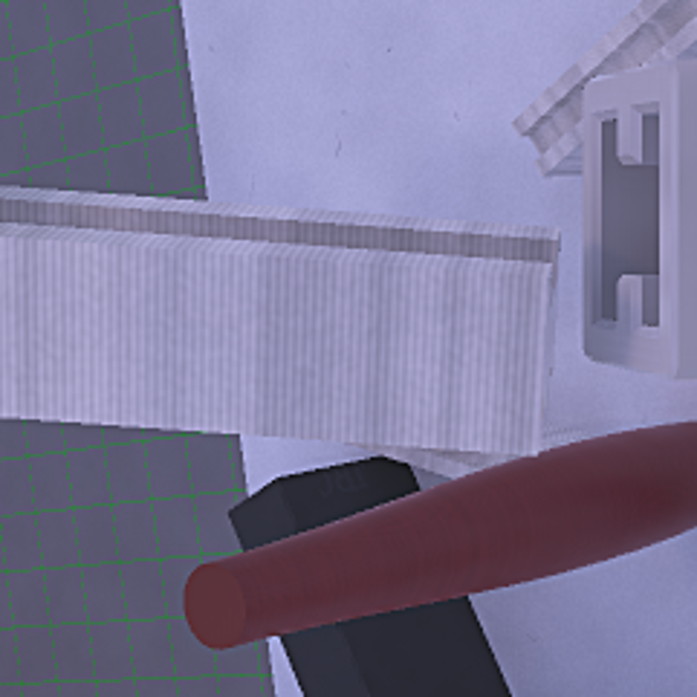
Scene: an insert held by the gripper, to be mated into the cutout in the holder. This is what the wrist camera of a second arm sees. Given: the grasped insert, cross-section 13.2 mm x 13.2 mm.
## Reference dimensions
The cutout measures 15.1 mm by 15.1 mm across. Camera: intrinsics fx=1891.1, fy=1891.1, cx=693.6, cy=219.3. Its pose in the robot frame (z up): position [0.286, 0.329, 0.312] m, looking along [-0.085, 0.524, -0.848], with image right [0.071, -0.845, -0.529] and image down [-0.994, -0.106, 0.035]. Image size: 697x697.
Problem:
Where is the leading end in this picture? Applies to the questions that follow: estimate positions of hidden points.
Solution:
(550, 338)

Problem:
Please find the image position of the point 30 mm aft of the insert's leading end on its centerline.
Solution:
(139, 307)

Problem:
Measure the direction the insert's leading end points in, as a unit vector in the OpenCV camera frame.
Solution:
[1.00, 0.07, 0.02]

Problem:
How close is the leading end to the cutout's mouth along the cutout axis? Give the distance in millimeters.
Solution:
5 mm

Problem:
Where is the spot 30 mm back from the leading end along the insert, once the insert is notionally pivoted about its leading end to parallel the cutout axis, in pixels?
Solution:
(122, 347)

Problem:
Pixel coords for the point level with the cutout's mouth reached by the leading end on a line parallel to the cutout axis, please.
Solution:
(611, 336)

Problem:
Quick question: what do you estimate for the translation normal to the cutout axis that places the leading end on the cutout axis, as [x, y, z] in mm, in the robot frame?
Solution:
[8.9, -1.4, 1.5]

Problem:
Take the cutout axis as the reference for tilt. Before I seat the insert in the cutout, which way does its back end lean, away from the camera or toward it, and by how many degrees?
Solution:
Away from the camera, by 18.5 degrees.

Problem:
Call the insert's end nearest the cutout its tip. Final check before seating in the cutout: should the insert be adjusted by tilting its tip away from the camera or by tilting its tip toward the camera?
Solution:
It should be adjusted by tilting its tip 18.5° away from the camera.

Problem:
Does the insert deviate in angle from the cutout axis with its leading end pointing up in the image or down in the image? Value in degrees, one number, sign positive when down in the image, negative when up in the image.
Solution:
4.9

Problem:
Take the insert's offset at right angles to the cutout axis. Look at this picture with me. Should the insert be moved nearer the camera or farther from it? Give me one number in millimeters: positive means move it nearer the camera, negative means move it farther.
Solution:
+3 mm

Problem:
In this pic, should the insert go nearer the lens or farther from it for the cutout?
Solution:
Nearer

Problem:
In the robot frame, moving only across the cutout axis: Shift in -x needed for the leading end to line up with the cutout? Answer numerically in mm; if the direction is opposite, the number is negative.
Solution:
-9

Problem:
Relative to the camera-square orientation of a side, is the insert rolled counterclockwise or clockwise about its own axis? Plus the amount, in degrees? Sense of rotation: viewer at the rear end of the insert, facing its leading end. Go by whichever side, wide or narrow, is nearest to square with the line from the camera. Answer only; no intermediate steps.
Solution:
Clockwise, 18.6°

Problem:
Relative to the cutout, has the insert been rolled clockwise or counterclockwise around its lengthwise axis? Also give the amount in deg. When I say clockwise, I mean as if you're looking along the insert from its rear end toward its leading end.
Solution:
Clockwise, 15.5°

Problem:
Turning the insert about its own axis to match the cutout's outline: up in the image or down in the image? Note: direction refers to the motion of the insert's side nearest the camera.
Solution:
Up

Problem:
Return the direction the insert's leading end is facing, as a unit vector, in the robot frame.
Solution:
[0.00, -0.84, -0.54]
